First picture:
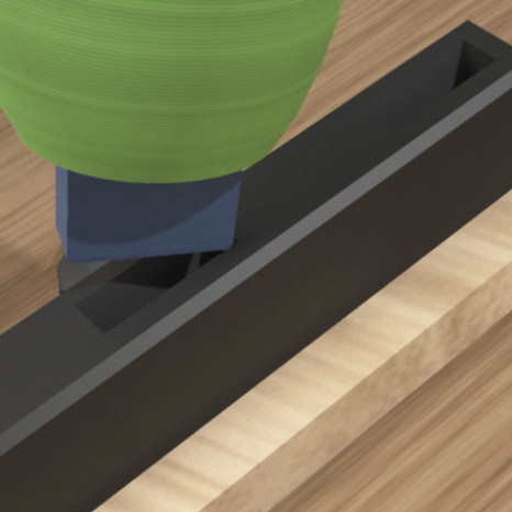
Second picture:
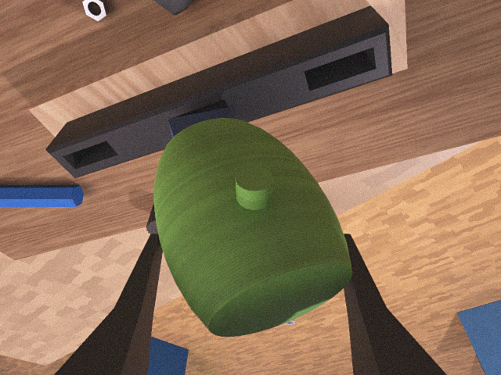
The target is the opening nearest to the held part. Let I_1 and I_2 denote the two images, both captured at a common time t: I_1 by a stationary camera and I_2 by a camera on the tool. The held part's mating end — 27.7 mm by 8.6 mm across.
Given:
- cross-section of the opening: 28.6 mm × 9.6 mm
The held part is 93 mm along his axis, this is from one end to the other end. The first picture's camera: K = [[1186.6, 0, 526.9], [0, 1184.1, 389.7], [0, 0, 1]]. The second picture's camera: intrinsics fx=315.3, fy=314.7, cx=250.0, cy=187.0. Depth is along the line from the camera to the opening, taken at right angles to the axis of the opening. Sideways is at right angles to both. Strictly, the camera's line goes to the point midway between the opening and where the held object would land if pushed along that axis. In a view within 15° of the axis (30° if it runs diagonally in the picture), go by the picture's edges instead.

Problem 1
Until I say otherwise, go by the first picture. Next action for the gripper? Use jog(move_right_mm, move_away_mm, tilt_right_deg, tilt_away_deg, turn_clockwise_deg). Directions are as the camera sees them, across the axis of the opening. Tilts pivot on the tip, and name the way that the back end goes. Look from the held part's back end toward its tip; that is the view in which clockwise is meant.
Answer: jog(-0.4, -1.9, -21, 0, -20)

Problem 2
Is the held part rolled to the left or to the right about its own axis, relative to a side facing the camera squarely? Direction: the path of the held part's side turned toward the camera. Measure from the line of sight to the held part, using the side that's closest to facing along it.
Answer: Right

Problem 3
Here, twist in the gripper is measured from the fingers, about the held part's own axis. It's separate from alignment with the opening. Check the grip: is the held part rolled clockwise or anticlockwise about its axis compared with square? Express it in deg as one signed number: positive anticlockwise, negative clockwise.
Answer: 0.8
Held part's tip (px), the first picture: [145, 241]
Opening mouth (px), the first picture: [157, 272]
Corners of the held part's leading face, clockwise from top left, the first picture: [60, 232], [214, 219], [227, 249], [71, 264]
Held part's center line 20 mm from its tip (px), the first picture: [151, 145]
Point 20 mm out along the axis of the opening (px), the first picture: [120, 190]
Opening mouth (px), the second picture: [201, 117]
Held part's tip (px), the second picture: [199, 120]
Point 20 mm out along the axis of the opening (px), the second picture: [195, 142]
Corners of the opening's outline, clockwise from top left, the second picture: [169, 118], [224, 99], [232, 116], [179, 134]
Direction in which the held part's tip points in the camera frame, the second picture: [-0.34, -0.64, 0.68]
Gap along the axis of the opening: 6.1 mm
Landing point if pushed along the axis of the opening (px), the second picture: [201, 114]
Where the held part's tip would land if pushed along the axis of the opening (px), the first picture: [156, 264]

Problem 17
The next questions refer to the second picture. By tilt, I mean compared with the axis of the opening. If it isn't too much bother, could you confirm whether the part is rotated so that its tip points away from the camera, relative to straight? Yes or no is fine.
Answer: Yes
